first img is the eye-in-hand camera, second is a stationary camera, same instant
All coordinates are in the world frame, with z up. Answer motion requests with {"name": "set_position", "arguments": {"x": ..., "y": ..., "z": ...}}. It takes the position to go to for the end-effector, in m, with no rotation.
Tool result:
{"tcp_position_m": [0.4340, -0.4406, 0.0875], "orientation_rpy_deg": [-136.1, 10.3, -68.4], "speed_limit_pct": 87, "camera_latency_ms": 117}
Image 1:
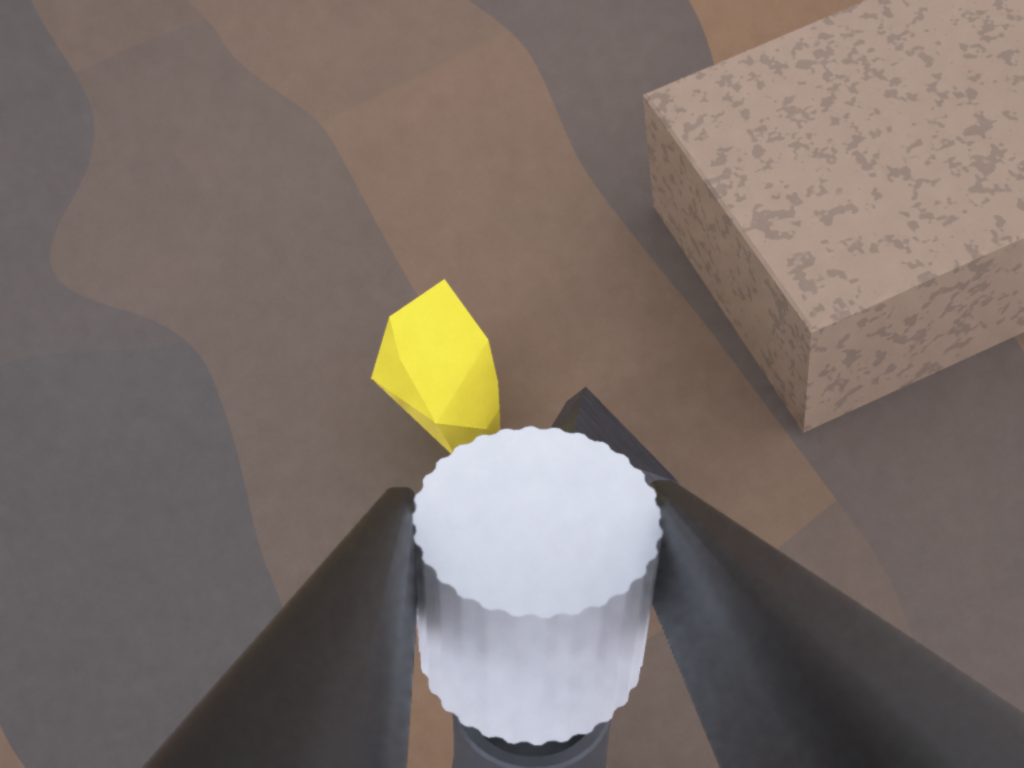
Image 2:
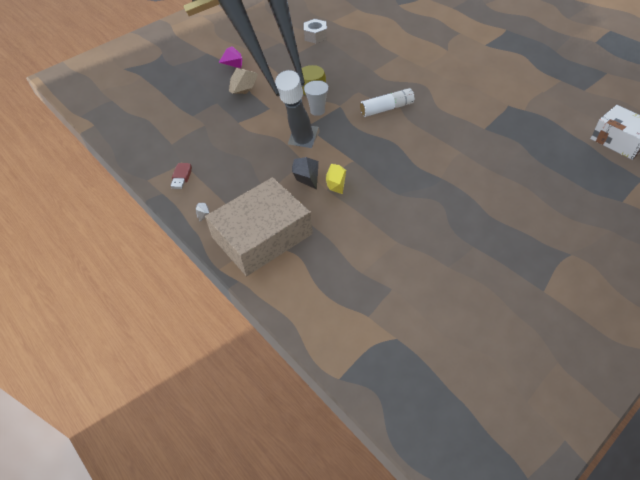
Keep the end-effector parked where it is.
{"name": "set_position", "arguments": {"x": 0.4340, "y": -0.4406, "z": 0.0875}}
